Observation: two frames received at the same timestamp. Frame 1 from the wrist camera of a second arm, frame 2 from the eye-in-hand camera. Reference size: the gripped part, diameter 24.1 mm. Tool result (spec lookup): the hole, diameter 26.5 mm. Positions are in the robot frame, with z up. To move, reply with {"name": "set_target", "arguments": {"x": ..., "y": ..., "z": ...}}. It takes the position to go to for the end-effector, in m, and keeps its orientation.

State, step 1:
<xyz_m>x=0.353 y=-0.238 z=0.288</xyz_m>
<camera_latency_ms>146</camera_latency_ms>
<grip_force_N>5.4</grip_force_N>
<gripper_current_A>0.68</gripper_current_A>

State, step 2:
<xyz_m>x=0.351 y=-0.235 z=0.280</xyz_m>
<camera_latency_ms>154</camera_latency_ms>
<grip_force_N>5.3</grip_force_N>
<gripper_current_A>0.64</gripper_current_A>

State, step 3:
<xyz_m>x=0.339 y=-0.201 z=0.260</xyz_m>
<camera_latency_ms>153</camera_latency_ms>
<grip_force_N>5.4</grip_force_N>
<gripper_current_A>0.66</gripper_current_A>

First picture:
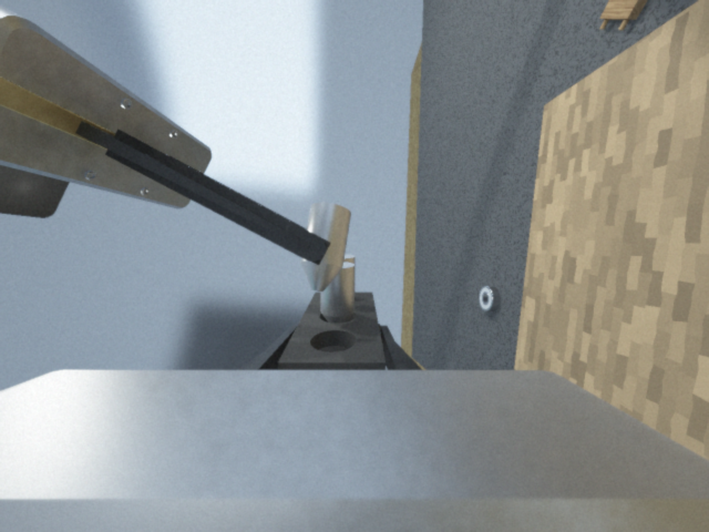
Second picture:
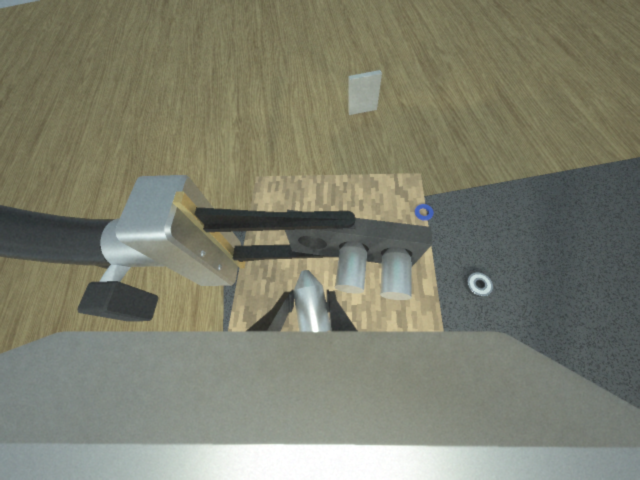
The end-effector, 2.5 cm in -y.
{"name": "set_target", "arguments": {"x": 0.339, "y": -0.226, "z": 0.260}}
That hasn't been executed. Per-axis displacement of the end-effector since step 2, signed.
x=-0.012 y=0.034 z=-0.020
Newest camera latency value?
153 ms
